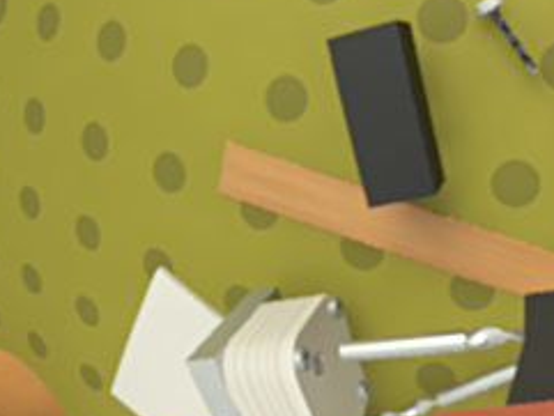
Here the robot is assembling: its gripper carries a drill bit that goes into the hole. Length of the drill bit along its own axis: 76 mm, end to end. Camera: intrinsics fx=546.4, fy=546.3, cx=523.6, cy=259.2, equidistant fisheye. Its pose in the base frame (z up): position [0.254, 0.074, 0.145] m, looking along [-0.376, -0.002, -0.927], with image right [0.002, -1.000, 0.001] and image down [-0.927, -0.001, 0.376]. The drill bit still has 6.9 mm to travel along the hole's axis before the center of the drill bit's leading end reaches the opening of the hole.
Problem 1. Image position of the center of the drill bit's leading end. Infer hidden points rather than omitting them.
[341, 351]

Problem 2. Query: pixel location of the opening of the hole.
[318, 364]

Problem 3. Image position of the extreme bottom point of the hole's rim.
[320, 376]

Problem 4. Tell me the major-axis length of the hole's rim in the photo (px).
24 px

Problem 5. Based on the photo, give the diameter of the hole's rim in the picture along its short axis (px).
10 px

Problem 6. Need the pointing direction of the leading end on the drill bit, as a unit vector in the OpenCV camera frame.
[-0.99, 0.12, 0.05]

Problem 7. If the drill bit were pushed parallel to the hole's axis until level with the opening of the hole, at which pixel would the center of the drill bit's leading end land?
[319, 354]

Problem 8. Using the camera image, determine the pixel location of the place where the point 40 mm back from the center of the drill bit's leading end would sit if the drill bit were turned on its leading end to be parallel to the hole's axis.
[489, 333]

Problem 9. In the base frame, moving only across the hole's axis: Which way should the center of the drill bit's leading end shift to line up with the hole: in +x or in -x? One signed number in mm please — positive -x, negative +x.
2.0

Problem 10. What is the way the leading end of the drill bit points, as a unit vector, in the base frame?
[-0.13, 0.99, 0.00]

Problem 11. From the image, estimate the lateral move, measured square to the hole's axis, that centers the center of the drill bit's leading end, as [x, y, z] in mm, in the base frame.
[-2.0, -0.3, 2.3]
